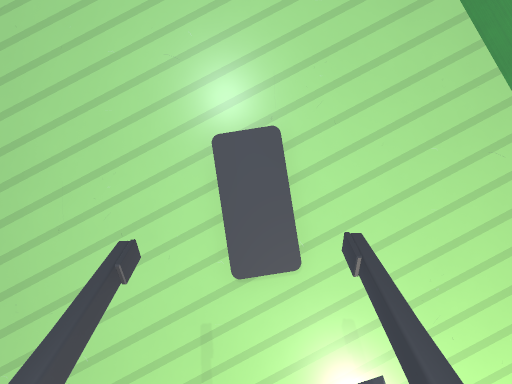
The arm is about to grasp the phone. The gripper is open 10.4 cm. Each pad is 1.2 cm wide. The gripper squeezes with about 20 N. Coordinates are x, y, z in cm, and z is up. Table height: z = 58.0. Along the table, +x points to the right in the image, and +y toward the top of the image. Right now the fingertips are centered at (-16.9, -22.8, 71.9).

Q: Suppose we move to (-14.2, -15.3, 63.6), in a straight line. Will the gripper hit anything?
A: No.

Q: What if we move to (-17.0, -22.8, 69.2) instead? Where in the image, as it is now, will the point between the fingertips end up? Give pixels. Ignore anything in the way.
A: (241, 237)

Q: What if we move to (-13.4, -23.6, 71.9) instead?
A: (309, 261)

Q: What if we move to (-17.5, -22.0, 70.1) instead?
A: (232, 224)

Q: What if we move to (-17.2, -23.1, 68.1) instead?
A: (239, 239)
